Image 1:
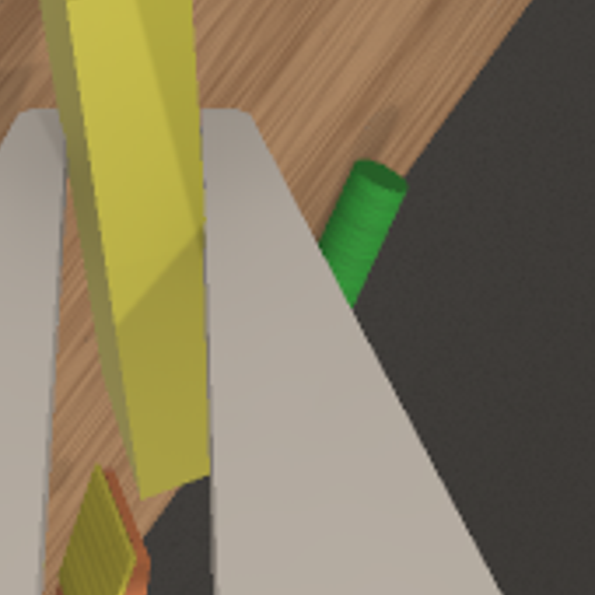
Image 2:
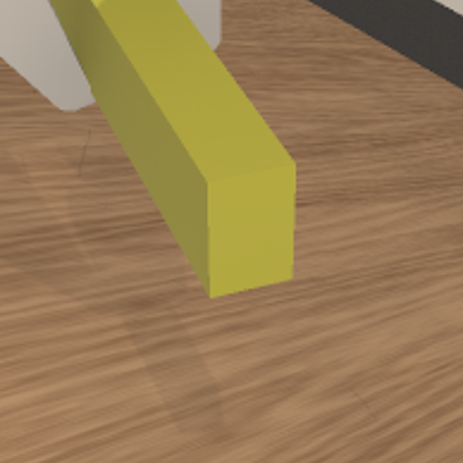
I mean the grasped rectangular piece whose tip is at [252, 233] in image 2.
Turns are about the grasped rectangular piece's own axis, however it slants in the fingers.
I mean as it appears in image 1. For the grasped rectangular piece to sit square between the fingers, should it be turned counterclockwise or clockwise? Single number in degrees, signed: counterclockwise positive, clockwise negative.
-18.2
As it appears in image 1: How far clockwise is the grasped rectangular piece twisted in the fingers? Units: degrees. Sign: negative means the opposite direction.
-18.2
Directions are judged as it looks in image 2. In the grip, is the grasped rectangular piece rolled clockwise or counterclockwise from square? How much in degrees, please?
clockwise, 18.2 deg
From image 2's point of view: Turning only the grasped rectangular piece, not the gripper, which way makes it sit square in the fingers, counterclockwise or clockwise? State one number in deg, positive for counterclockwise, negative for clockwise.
18.2
